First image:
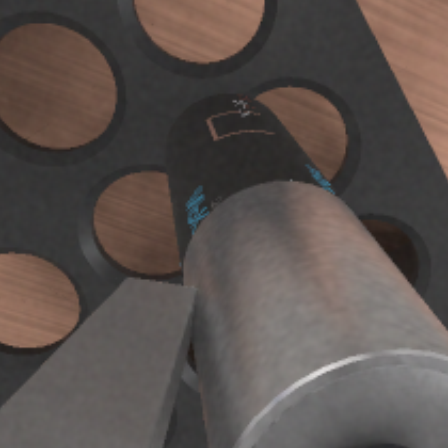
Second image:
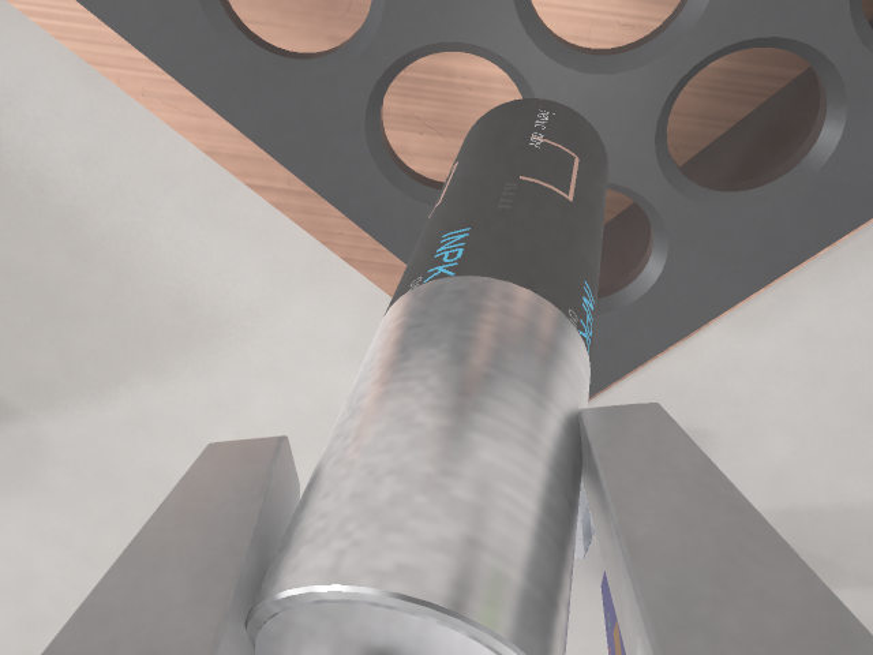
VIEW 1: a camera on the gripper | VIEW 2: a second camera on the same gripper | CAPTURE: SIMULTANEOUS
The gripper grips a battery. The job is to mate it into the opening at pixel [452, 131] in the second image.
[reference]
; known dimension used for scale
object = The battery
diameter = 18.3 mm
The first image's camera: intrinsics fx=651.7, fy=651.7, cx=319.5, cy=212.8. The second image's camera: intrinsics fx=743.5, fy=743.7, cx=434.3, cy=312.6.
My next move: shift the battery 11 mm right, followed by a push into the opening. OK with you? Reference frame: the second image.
Not yet. That move goes the wrong way. Swing the battery's rear end 8° right, pivoting on its tip. Shift the battery 11 mm left. Then guide it straight in.
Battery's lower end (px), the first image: (227, 154)
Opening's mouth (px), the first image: (290, 149)
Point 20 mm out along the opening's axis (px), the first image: (302, 187)
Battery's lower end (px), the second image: (532, 169)
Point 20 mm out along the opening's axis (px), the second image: (442, 203)
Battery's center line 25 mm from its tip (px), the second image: (502, 283)
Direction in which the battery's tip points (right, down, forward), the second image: [0.22, -0.60, 0.77]
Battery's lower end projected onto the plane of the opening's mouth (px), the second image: (530, 130)
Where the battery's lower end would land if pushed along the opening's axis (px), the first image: (228, 135)
